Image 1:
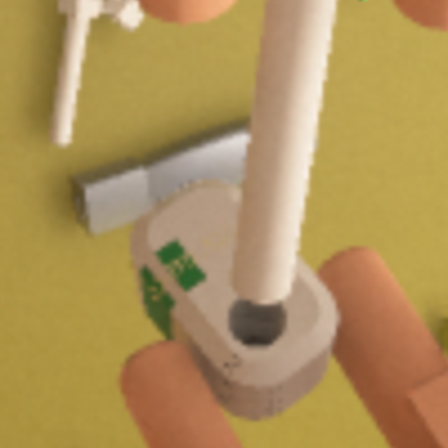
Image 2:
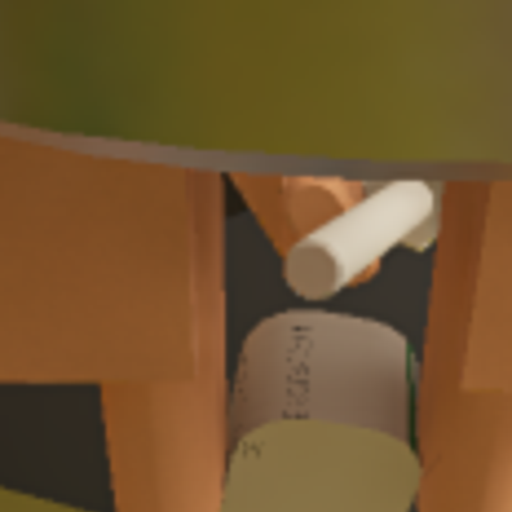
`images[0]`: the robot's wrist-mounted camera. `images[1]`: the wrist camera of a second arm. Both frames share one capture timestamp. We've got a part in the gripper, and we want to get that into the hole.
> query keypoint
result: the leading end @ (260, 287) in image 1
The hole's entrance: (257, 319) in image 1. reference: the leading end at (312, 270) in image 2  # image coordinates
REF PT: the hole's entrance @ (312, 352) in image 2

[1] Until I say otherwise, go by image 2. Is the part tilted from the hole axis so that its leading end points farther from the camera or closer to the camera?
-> Closer

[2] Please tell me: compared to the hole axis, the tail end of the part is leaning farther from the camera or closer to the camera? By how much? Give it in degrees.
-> 24° farther
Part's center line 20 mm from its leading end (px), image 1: (280, 140)
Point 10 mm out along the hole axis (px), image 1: (259, 289)
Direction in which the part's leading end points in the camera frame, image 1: [-0.15, 0.85, 0.51]
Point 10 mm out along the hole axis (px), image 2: (315, 292)
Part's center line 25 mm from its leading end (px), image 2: (372, 227)
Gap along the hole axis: 12.8 mm
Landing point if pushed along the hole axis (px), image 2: (308, 346)
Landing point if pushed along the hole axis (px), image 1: (257, 326)

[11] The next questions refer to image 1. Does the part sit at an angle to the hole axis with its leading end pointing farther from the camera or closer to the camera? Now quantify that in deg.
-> 29° closer

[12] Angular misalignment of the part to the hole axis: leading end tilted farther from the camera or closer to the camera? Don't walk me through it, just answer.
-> Closer
